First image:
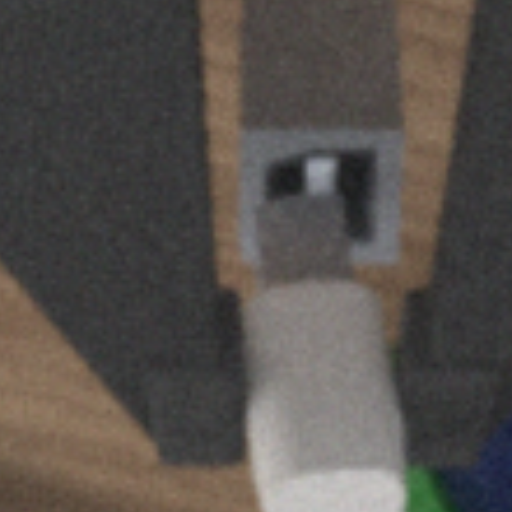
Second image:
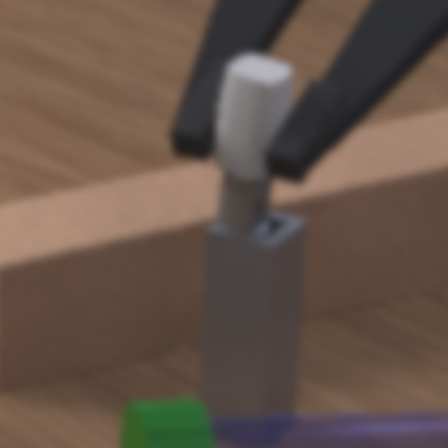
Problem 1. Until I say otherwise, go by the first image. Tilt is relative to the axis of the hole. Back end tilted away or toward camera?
away

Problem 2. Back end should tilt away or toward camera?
toward

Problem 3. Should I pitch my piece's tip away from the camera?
Yes.

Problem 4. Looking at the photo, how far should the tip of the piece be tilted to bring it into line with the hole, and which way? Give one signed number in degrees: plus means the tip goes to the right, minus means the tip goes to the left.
5°

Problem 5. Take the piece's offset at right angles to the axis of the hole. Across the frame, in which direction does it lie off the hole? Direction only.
left

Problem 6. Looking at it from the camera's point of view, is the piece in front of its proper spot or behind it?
behind
